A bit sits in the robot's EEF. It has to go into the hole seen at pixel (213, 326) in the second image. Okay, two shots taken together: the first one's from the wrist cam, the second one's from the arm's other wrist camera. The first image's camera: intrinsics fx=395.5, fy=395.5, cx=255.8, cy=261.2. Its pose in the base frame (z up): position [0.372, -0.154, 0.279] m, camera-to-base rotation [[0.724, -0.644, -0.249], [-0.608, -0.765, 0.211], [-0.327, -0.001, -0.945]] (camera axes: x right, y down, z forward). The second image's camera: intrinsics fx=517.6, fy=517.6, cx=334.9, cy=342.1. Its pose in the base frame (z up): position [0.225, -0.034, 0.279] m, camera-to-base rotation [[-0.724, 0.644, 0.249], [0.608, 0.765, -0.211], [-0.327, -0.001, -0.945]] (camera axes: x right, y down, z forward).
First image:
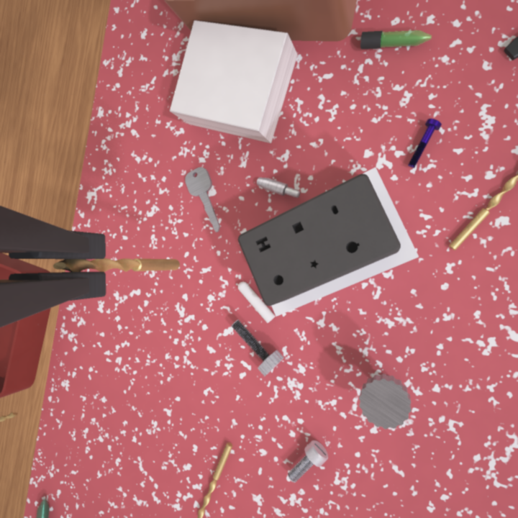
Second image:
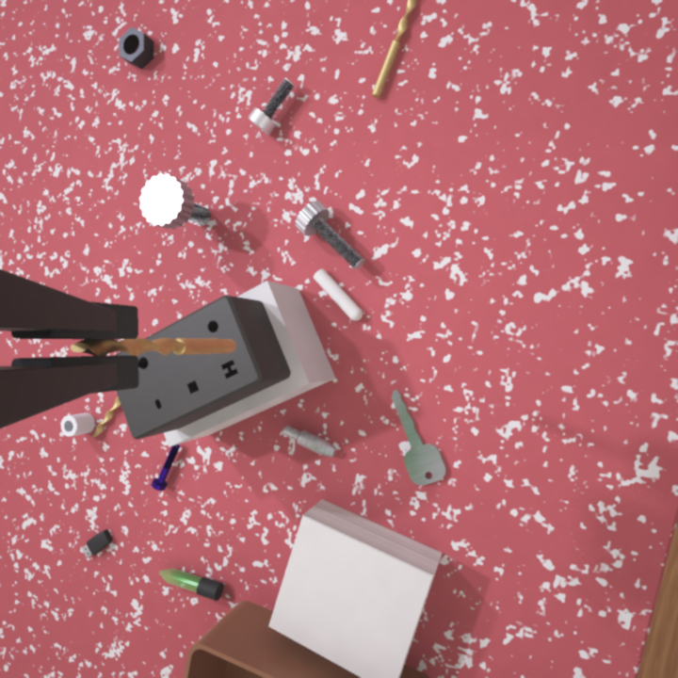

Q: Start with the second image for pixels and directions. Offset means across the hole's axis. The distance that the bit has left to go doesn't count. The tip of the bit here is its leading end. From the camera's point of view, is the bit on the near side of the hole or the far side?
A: The near side.
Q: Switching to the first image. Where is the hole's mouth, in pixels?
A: (278, 280)
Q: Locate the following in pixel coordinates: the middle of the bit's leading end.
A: (175, 264)
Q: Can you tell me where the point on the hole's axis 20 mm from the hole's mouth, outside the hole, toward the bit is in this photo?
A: (267, 281)
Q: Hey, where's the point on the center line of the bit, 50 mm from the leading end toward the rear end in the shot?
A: (99, 265)
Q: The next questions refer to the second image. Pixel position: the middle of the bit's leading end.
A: (230, 346)
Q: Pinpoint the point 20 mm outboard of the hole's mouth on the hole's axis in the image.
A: (186, 325)
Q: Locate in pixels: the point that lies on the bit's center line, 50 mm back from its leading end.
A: (130, 347)
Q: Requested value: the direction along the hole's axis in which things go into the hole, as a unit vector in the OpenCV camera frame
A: [0.33, 0.00, 0.95]
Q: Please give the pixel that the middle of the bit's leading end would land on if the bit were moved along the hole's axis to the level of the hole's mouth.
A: (285, 345)
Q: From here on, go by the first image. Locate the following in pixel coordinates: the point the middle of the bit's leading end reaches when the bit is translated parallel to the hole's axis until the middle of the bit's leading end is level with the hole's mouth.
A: (217, 264)
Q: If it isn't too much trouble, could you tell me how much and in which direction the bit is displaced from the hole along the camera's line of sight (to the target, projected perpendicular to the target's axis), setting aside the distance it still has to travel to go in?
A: 35.5 mm away from the camera
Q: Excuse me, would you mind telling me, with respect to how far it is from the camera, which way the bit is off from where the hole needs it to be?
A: Too far from the camera
